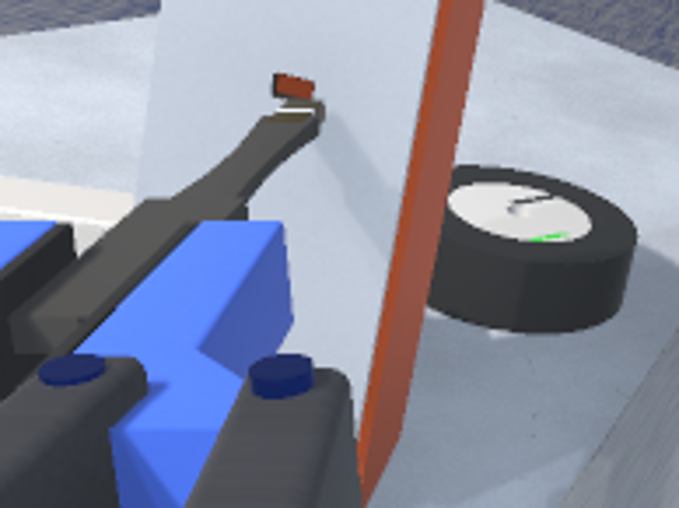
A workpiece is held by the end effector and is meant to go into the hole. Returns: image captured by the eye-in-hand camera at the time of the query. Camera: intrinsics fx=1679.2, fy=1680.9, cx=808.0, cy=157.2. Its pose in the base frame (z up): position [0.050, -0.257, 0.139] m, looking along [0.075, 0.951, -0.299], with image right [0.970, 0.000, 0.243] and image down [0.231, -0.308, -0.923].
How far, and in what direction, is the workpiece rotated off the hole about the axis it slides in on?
14 degrees counterclockwise

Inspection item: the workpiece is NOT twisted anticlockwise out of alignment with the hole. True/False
False

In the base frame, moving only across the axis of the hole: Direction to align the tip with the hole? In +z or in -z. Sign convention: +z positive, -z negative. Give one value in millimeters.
1.7

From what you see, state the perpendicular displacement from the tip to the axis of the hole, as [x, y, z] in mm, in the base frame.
[-2.6, 0.0, 1.7]

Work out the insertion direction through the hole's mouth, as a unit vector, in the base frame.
[0.00, 1.00, 0.00]

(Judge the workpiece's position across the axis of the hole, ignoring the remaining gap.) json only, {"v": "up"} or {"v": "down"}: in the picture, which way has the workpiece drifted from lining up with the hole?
{"v": "down"}

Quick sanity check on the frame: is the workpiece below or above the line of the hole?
Below

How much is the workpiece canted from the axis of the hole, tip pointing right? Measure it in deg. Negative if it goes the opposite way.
1

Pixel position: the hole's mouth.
(292, 89)

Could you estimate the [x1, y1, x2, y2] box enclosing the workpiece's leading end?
[287, 99, 326, 120]

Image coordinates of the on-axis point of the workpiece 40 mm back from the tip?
(195, 216)

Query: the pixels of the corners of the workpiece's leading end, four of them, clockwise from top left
(287, 99), (324, 99), (326, 120), (289, 119)

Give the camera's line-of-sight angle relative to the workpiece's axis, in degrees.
23°

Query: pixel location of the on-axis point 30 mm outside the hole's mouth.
(213, 161)

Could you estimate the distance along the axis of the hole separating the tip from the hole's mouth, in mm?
1.7 mm

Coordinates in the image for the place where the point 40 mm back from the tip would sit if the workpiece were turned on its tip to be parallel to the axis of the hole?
(198, 217)

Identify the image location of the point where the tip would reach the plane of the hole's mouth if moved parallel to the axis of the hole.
(310, 106)

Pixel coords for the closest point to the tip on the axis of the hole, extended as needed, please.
(288, 92)

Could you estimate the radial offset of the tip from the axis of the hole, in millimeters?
3.1 mm
